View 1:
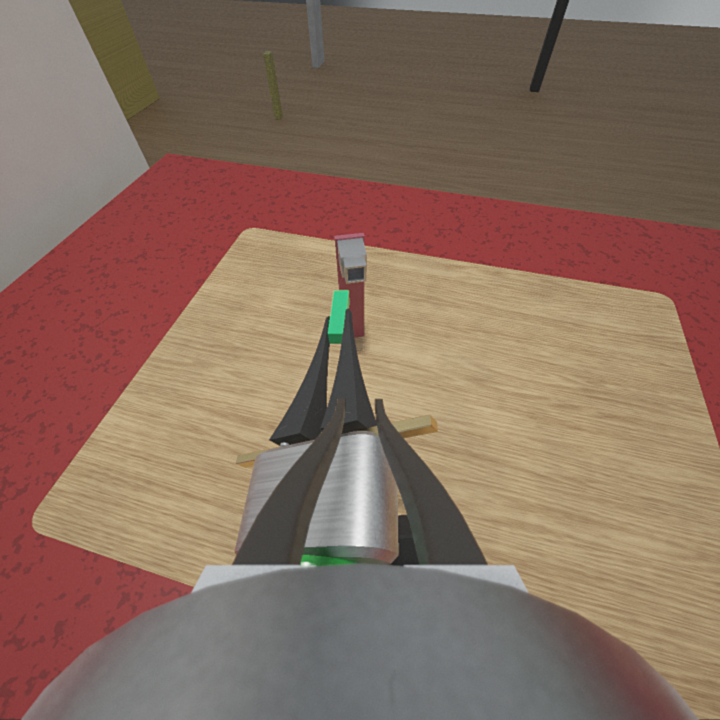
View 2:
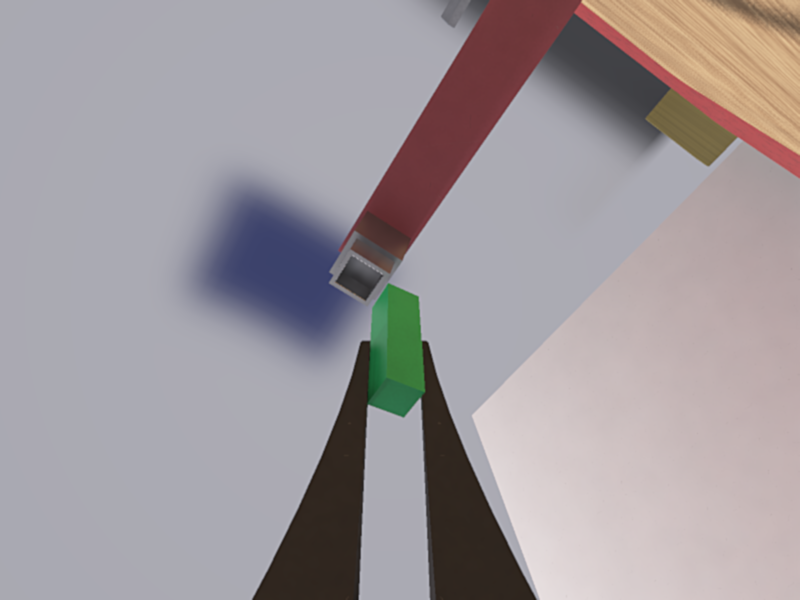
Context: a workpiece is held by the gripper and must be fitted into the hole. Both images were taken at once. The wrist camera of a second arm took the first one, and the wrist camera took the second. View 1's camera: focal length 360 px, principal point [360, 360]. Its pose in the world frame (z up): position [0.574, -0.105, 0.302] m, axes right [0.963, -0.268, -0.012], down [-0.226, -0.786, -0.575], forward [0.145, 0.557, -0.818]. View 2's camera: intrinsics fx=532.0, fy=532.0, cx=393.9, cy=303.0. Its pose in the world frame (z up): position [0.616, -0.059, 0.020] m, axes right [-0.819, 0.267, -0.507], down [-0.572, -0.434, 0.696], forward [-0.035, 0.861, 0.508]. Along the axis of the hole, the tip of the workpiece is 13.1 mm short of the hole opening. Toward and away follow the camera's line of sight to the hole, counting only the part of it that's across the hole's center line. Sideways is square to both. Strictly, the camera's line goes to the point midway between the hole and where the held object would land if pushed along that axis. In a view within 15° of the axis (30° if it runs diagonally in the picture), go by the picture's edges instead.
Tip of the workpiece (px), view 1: [341, 295]
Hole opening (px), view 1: [356, 274]
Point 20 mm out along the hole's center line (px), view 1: [360, 293]
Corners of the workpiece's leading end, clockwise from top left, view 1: [333, 290], [348, 290], [349, 301], [335, 301]
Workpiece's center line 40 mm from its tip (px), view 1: [337, 336]
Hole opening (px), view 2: [358, 278]
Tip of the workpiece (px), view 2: [395, 302]
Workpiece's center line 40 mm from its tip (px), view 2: [395, 393]
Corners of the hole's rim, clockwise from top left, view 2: [351, 255], [383, 275], [365, 301], [335, 282]
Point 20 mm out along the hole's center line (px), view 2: [344, 307]
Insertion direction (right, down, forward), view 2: [0.18, -0.49, 0.85]
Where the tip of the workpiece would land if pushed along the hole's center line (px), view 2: [402, 283]
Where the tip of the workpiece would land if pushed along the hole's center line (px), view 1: [339, 284]
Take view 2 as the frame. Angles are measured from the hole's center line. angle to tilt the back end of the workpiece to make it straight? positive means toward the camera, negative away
+3°
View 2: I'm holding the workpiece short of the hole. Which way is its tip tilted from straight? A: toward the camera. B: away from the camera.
A
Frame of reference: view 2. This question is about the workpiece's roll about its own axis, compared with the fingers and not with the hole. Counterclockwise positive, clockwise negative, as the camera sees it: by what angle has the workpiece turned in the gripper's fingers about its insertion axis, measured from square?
-28°
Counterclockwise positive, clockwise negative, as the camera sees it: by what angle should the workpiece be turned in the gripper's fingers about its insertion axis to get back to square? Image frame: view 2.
28°
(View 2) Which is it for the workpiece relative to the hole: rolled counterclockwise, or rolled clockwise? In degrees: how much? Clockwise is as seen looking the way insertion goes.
Counterclockwise, 2°
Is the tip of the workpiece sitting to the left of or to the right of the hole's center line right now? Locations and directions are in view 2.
Right
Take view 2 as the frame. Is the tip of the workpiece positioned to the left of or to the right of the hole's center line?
Right
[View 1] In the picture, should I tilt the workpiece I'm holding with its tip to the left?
Yes
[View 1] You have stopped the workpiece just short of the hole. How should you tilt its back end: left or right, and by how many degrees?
Right, 12°
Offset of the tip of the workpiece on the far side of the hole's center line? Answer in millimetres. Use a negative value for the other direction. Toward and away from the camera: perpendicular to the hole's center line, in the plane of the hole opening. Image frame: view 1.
5.9
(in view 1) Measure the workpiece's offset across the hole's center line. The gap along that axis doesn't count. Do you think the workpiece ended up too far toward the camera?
No
